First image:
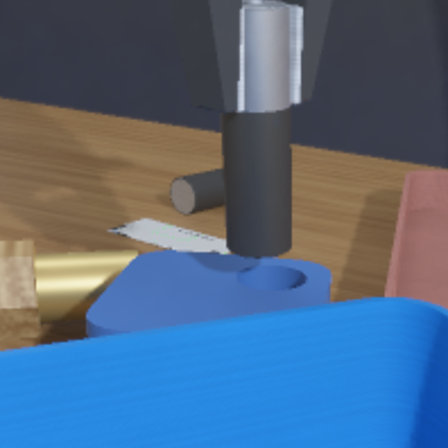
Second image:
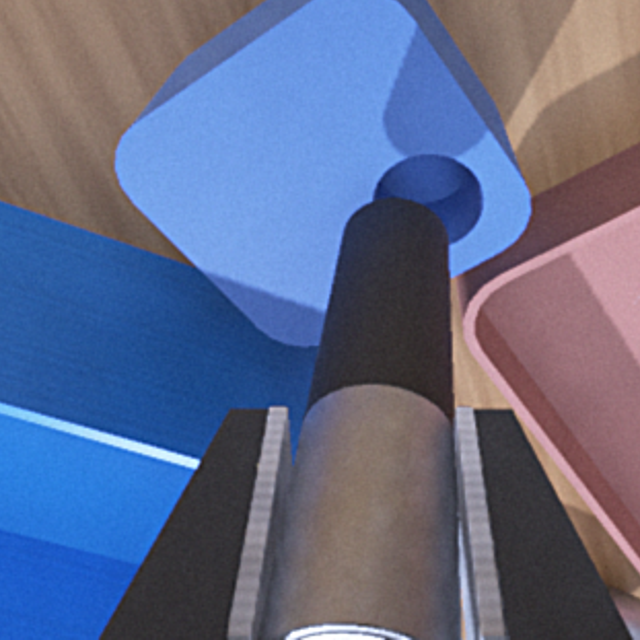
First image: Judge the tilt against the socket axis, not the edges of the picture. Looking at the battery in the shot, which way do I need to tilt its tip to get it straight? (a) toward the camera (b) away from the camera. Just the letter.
a
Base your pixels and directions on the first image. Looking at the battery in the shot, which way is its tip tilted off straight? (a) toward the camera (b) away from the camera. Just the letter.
b
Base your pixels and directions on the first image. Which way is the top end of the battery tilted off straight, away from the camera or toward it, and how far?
Toward the camera, 3 degrees
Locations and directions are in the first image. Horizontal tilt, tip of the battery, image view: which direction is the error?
Right
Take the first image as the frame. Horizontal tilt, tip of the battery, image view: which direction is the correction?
Left
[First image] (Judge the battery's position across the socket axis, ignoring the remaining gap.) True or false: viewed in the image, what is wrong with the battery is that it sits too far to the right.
False
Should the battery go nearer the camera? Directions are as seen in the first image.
No
